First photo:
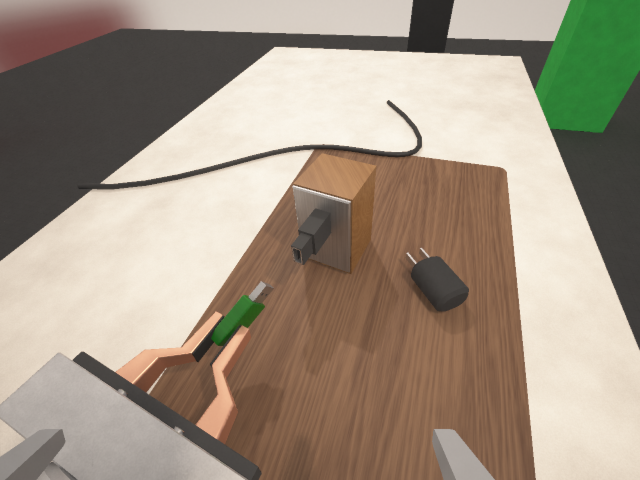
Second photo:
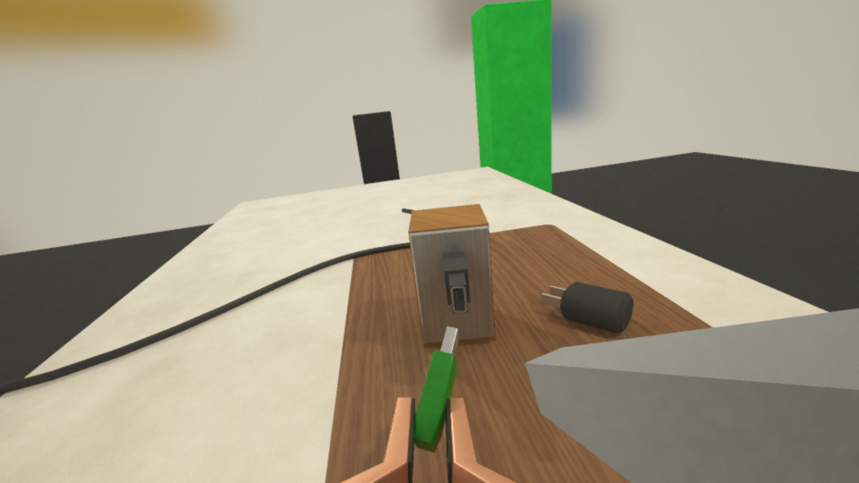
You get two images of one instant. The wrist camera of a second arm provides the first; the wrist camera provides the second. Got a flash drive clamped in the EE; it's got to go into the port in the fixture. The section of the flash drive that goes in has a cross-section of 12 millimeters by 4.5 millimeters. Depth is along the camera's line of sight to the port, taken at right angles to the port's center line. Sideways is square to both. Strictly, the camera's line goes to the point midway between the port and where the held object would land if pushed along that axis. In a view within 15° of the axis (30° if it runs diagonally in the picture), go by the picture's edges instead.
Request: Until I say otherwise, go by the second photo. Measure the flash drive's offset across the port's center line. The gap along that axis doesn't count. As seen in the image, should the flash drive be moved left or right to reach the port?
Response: Right
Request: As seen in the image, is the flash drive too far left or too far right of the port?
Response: Too far left
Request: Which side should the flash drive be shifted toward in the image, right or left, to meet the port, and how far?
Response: Right, 4 mm
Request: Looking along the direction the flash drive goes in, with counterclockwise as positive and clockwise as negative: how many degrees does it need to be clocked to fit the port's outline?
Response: 6.5°
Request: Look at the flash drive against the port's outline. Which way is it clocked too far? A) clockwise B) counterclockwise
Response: A
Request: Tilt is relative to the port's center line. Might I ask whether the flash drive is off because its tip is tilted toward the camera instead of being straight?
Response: Yes
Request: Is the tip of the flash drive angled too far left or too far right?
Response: Too far right
